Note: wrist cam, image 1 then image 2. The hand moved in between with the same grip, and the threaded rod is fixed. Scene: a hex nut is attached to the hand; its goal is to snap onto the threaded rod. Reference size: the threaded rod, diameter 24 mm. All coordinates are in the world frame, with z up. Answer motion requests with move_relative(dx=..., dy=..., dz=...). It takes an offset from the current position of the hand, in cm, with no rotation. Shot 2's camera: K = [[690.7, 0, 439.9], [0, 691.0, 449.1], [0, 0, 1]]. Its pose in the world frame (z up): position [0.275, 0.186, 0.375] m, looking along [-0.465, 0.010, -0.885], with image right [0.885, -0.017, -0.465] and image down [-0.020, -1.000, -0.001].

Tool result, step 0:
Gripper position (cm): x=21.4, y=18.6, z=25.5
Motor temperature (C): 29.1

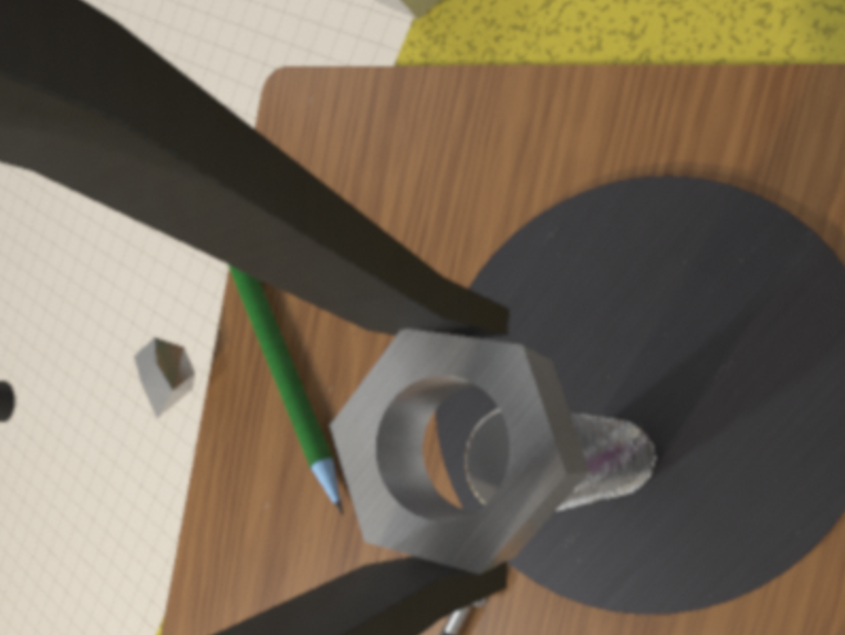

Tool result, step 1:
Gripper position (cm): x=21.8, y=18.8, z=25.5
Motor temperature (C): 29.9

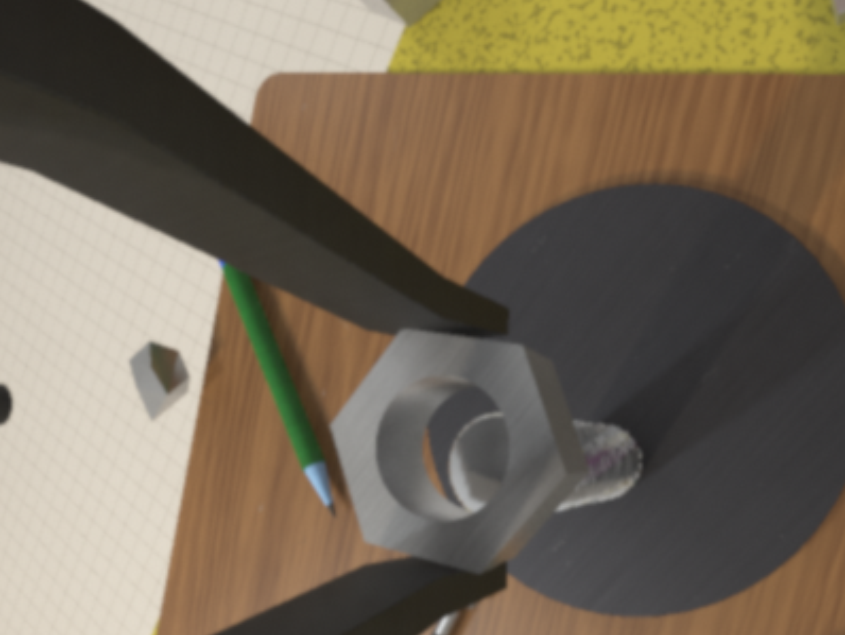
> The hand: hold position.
move_relative(dx=0.0, dy=0.0, dz=0.0)
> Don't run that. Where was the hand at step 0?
x=21.4, y=18.6, z=25.5
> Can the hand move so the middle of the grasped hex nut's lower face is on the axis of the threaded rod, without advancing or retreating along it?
move_relative(dx=0.0, dy=-0.4, dz=0.0)
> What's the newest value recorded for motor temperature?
29.9 C
